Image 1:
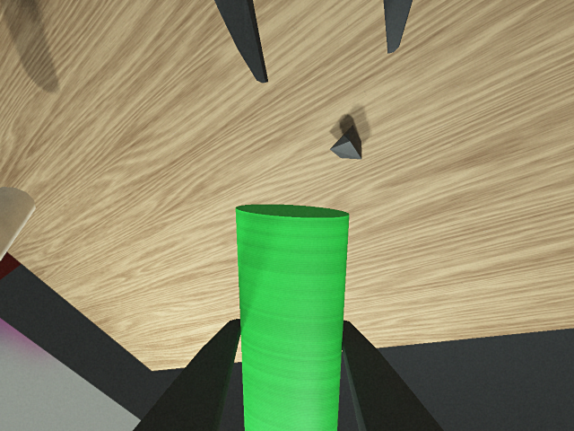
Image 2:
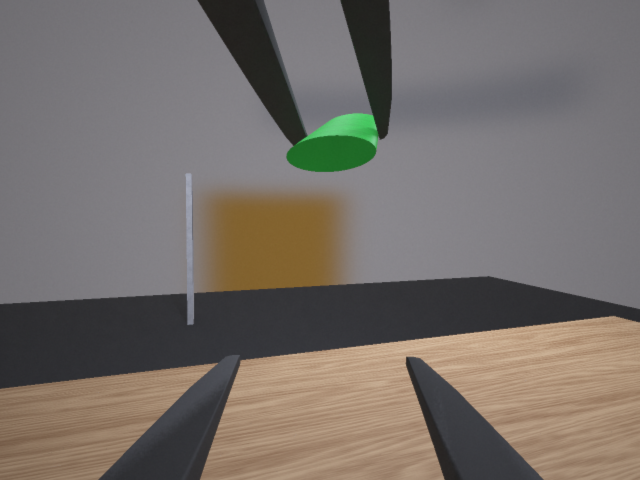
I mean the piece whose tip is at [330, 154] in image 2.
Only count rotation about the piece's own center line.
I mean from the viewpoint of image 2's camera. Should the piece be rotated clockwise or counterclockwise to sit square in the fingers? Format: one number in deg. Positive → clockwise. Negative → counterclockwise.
-13
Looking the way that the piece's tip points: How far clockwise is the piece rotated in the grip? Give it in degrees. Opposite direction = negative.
-13
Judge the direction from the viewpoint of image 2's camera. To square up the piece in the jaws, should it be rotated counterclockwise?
Yes
